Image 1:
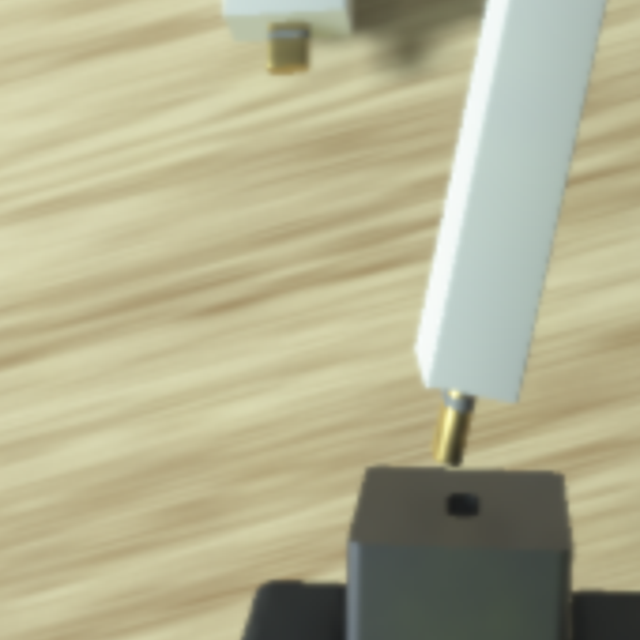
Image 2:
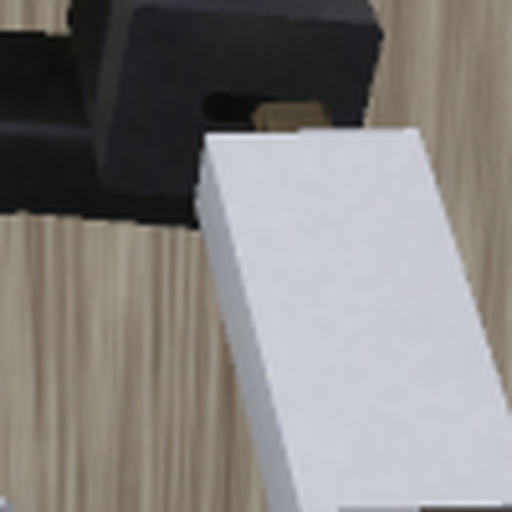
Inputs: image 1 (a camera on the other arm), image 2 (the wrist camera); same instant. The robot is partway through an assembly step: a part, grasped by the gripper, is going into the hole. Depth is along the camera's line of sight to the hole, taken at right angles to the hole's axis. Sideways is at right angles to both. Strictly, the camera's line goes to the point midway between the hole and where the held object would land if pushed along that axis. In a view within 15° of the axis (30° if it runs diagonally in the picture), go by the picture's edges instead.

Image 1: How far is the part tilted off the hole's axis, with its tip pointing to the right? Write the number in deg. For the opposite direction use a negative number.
-10
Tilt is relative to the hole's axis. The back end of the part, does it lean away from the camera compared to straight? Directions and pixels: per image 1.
Yes
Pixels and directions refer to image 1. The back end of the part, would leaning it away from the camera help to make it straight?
No
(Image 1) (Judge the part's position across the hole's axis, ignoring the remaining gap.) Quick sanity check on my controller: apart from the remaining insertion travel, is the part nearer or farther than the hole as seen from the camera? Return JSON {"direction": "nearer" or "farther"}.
{"direction": "farther"}
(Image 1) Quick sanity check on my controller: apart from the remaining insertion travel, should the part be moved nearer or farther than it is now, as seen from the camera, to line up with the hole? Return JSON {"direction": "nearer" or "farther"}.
{"direction": "nearer"}
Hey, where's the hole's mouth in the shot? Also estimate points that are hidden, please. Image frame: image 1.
(462, 504)
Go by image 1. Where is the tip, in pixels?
(446, 457)
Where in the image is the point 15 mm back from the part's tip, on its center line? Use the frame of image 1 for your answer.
(498, 214)
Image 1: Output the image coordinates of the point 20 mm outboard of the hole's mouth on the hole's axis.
(472, 167)
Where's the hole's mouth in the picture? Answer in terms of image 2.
(240, 109)
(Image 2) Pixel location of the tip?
(290, 112)
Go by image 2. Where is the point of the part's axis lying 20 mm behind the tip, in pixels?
(353, 335)
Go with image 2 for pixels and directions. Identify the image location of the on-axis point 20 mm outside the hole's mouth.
(290, 275)
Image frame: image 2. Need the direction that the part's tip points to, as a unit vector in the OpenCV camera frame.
[-0.06, -0.74, 0.67]
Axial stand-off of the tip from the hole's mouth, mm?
2.2 mm
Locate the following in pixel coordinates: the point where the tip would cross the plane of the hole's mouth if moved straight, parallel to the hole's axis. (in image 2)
(285, 95)
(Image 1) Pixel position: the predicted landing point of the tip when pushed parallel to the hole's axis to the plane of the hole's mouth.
(445, 491)
